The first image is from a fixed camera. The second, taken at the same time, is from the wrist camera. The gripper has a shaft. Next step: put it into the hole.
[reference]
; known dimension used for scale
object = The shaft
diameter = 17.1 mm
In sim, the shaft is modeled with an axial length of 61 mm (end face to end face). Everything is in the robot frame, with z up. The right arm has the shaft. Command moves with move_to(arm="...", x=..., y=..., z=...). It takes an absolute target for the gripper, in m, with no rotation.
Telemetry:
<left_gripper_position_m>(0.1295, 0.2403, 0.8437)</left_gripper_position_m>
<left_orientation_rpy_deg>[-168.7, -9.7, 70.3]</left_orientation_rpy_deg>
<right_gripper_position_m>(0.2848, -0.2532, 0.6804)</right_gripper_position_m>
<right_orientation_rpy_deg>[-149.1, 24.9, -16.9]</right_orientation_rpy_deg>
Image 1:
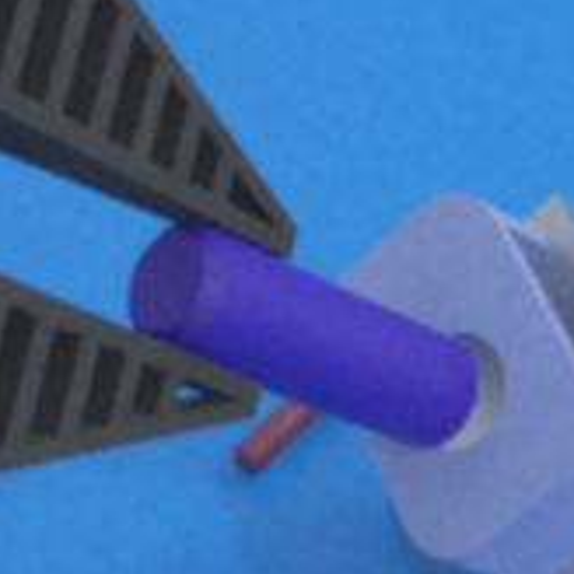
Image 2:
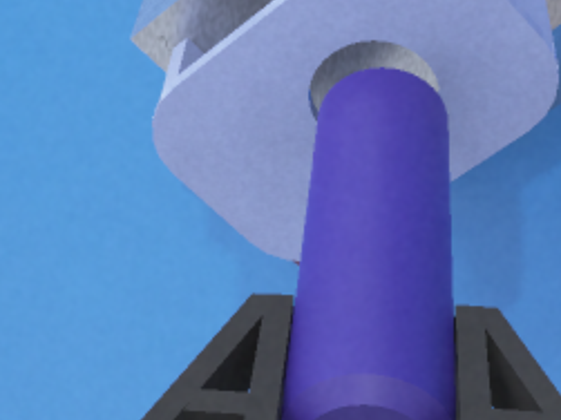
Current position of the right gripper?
(0.2848, -0.2532, 0.6804)
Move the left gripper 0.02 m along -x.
move_to(arm="left", x=0.1095, y=0.2403, z=0.8437)
